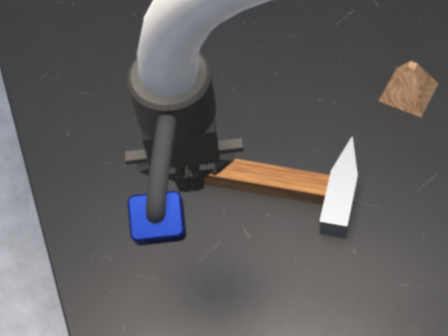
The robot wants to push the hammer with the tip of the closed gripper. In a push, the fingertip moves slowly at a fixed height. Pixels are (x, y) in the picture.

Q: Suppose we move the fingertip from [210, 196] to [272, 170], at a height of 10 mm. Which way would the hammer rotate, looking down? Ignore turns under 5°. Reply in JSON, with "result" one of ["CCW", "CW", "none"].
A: {"result": "CW"}
